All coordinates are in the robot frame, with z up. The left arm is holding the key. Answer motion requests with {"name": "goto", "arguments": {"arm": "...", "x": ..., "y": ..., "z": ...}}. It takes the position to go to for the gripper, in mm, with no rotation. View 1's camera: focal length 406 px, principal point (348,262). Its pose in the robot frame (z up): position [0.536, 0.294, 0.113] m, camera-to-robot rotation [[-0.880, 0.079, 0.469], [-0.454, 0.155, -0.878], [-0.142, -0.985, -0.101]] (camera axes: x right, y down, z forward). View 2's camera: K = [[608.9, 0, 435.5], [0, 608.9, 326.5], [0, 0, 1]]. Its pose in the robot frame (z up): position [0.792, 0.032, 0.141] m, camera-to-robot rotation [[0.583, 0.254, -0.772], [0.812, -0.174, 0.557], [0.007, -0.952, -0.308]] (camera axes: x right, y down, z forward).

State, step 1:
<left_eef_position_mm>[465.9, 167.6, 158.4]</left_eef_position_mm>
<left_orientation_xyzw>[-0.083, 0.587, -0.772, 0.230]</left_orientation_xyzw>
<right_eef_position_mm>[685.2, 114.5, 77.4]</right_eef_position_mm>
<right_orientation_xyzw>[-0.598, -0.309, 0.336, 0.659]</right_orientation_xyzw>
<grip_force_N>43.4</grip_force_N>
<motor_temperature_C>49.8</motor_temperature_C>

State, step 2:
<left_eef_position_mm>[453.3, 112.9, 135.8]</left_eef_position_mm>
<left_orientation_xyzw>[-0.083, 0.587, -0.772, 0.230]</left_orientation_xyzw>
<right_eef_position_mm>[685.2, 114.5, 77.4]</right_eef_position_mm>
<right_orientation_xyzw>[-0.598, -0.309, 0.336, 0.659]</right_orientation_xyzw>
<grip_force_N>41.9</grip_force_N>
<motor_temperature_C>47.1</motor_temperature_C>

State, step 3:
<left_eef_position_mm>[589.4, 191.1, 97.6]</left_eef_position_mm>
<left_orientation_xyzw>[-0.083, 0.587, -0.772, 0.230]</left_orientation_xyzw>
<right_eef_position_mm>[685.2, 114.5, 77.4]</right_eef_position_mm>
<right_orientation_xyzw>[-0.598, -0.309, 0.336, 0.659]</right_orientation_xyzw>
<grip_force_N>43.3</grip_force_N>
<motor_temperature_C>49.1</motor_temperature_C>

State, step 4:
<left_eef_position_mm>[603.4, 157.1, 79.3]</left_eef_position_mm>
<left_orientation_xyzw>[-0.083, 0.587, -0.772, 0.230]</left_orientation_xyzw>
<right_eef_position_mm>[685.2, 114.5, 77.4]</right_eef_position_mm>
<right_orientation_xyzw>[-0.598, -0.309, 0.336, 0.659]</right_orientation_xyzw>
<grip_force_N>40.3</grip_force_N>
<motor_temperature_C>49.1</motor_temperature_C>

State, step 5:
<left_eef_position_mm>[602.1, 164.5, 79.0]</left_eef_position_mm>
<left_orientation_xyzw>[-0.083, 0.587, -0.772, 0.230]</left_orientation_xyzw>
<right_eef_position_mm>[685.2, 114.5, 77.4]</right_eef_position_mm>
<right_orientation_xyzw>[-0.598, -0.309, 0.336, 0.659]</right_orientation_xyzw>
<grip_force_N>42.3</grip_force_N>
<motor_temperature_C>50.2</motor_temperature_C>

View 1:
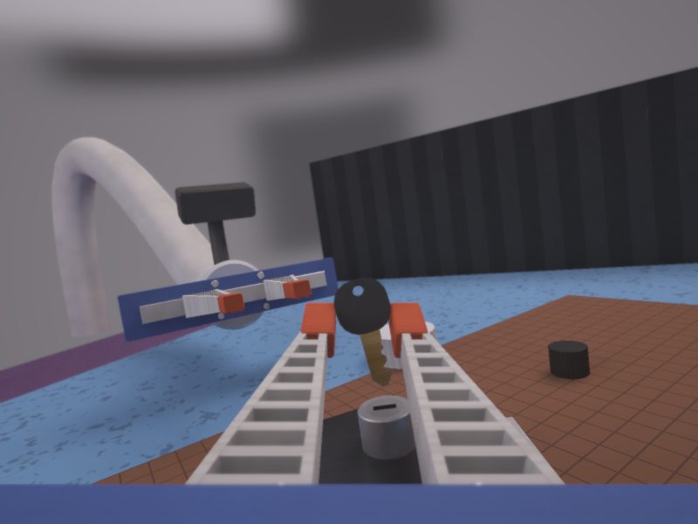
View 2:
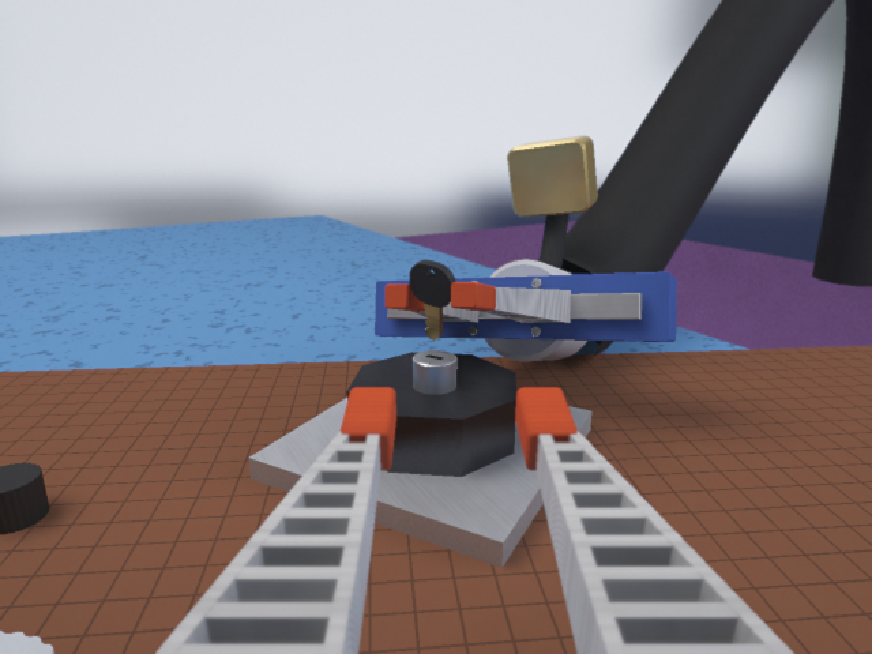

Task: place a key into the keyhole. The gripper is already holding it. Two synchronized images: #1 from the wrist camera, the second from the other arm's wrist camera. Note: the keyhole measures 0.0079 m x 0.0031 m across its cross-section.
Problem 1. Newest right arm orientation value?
[-0.598, -0.309, 0.336, 0.659]
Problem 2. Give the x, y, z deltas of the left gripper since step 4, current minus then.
[-1.3, 7.4, -0.3]
